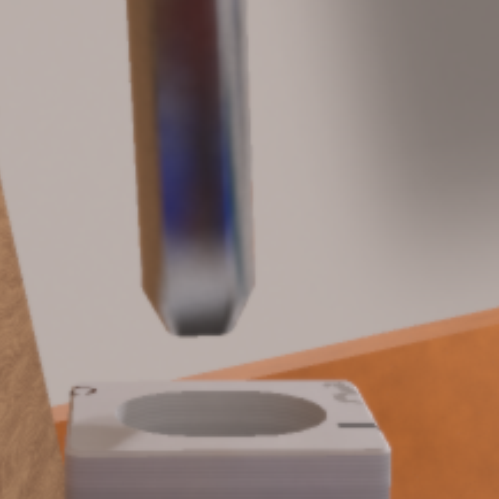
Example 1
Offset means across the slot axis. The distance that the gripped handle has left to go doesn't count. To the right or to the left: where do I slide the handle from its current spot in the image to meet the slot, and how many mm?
To the right, 1.7 mm
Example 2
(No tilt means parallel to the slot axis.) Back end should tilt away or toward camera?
away
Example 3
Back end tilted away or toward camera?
toward
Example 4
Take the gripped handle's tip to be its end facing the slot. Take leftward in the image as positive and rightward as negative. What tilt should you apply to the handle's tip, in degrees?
2°
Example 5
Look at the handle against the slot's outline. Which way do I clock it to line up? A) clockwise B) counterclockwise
B
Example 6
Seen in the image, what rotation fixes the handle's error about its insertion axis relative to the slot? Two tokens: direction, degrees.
anticlockwise 4
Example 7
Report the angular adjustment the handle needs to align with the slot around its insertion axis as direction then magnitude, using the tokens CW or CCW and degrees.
CCW 4
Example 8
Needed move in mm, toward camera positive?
6.1 mm
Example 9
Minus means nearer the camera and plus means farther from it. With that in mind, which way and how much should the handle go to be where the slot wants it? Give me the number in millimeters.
-6.1 mm
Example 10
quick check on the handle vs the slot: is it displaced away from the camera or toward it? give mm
away from the camera, 6.1 mm
